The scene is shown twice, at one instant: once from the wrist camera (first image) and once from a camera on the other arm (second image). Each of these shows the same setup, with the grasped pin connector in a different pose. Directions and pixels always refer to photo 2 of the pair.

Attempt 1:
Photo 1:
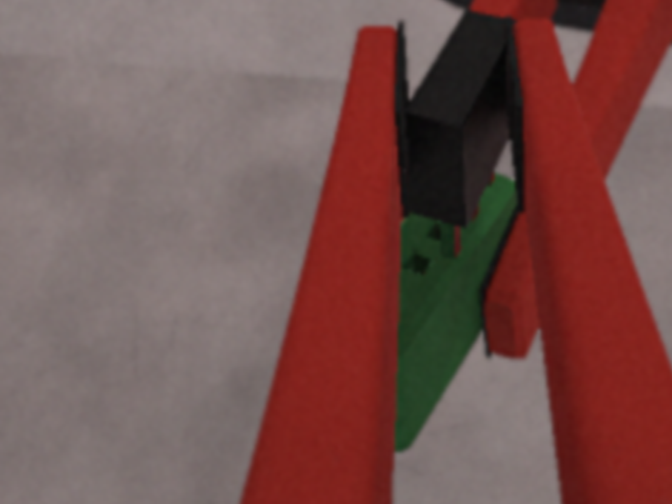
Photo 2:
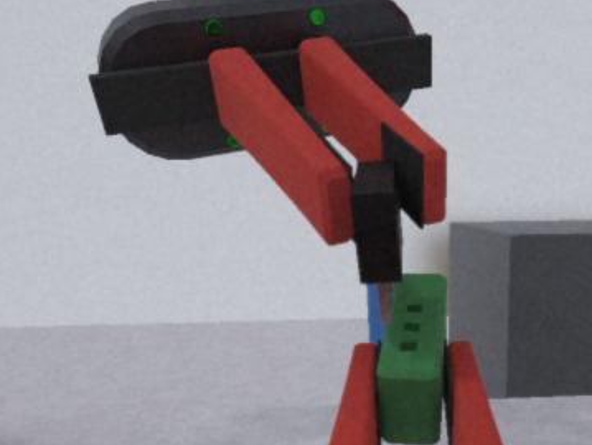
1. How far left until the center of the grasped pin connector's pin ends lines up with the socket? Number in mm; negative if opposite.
-5.6
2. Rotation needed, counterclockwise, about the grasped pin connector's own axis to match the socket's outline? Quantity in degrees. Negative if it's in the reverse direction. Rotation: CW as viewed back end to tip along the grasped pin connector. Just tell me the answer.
-6
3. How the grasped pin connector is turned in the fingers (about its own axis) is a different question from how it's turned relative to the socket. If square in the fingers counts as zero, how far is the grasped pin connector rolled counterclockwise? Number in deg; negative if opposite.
-23
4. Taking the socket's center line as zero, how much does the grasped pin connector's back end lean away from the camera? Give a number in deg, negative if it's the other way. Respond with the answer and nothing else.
+6
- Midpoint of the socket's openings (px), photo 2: (411, 325)
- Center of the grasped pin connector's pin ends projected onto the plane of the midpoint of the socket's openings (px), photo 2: (388, 323)
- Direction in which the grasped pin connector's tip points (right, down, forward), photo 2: [0.08, 0.88, 0.47]

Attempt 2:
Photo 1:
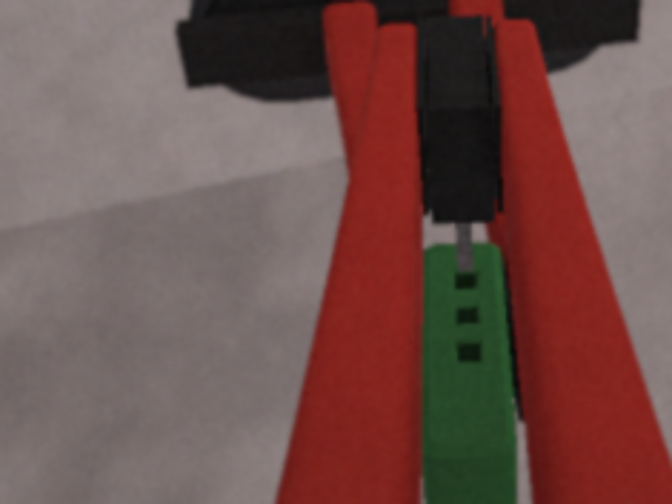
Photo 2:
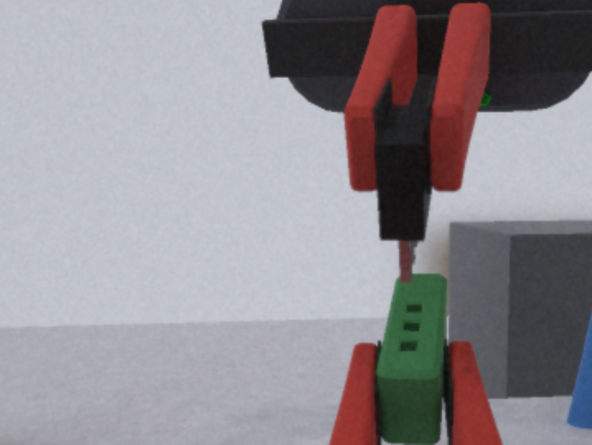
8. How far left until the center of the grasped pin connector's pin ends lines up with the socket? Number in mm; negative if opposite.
0.0
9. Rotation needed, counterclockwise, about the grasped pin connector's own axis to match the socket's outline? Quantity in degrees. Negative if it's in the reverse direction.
0
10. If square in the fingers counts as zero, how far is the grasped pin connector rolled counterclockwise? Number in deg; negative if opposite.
0
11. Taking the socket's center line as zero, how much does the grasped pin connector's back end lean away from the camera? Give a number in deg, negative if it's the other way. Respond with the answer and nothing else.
0
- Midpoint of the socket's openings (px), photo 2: (411, 325)
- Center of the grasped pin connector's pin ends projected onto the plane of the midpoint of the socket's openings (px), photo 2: (411, 325)
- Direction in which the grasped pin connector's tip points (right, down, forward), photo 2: [0.04, 0.83, 0.56]

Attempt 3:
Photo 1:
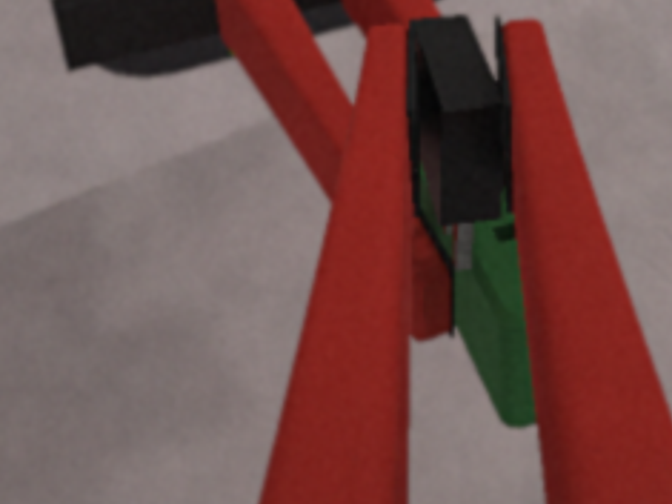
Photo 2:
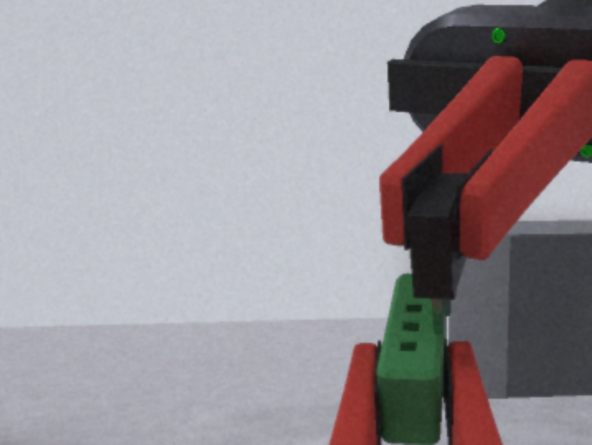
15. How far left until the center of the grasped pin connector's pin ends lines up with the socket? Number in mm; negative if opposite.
+8.3
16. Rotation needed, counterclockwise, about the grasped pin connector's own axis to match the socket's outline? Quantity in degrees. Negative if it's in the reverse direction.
+8
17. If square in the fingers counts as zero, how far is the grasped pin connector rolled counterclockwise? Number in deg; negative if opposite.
+10
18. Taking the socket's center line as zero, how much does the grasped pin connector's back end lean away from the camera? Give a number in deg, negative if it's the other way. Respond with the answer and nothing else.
+2
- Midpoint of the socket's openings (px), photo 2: (411, 325)
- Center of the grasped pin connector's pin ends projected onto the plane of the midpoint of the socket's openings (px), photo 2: (445, 314)
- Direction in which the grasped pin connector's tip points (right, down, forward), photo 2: [0.09, 0.84, 0.53]
